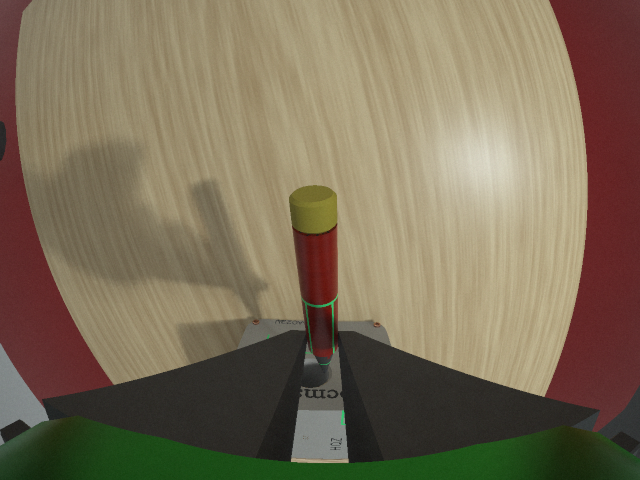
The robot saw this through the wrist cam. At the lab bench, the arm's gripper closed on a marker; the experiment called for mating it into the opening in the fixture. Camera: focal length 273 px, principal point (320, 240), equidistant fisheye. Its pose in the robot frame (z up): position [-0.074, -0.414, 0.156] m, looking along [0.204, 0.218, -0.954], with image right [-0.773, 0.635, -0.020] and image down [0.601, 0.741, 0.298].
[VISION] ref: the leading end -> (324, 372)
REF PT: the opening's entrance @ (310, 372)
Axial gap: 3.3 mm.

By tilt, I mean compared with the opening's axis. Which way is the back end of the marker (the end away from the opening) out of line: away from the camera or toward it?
Toward it
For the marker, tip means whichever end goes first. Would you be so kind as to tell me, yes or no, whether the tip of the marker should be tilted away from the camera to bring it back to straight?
No
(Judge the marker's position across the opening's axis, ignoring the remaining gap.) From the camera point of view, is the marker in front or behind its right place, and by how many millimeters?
In front, 3 mm
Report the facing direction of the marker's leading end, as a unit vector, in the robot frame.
[0.57, 0.76, -0.29]
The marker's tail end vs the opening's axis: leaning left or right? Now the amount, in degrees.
Left, 3 deg
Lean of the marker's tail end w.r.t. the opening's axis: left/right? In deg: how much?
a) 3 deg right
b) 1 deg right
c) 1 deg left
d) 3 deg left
d
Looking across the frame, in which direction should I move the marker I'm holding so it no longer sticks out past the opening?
To the left.
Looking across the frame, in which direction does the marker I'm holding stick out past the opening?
To the right.
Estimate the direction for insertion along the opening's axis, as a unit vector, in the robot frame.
[0.64, 0.77, 0.00]
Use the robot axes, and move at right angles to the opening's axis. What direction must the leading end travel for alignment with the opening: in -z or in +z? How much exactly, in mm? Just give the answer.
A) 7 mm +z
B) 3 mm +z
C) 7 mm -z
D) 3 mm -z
D
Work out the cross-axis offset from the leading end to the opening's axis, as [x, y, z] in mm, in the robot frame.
[5.8, -4.9, -2.9]
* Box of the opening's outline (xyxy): [291, 360, 329, 385]
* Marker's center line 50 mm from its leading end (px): (320, 309)
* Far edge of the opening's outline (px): (310, 360)
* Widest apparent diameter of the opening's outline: 38 px
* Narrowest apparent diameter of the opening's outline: 26 px
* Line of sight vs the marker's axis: 28 deg
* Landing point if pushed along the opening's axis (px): (324, 376)
